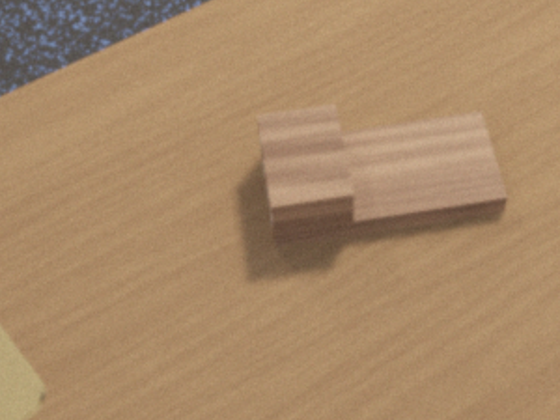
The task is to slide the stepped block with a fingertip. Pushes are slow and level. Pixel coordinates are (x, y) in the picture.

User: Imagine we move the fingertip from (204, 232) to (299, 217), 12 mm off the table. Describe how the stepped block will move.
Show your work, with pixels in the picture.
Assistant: In the picture, it goes mostly right.
The center of mass is at (352, 173).
The push's line passes below the center of mass.
Pushing right, below the center of mass, turns it counterclockwise.
Answer: It slides, and turns counterclockwise by about 15° (seen from above).
